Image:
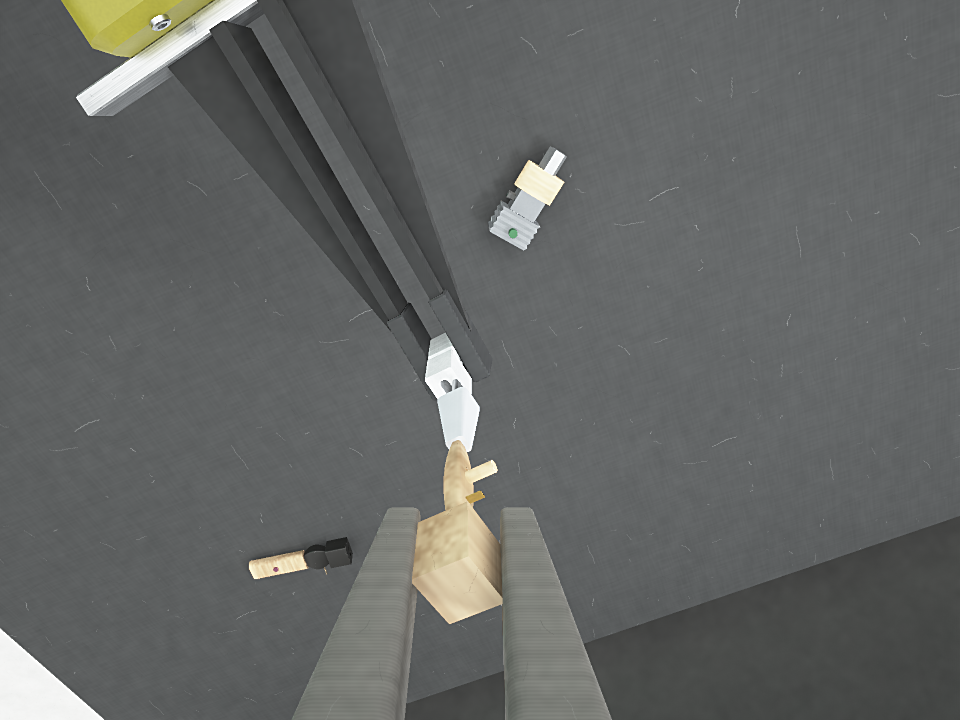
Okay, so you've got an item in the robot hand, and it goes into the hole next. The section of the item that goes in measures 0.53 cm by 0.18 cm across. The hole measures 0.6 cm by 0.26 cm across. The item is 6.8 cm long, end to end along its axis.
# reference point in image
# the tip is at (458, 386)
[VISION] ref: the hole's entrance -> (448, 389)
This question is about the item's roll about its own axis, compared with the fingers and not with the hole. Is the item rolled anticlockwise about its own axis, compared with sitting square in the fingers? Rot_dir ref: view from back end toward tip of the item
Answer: Yes
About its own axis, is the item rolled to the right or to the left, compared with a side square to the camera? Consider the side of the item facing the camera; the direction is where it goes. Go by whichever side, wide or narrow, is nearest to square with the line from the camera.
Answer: Left
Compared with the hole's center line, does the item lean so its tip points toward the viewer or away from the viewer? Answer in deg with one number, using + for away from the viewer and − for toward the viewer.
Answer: 0
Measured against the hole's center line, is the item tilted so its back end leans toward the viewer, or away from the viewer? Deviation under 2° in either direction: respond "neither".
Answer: neither
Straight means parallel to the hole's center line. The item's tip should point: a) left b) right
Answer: b
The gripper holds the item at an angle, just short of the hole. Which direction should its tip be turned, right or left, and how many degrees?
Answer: Right, 2 degrees
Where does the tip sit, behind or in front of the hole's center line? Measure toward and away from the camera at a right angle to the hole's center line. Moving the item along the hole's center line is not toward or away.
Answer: In front
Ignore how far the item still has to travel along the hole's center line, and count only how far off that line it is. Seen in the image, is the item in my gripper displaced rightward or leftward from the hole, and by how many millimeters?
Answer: Rightward, 2.8 mm
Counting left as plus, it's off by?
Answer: -2.8 mm
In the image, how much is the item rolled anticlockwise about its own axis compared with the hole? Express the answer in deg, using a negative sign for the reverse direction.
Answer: 0
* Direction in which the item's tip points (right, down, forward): [-0.03, -0.51, 0.86]
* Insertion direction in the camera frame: [0.00, -0.51, 0.86]
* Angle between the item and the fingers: 2°
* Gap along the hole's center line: 0.9 mm
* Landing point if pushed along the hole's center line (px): (458, 384)
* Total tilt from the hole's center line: 2°
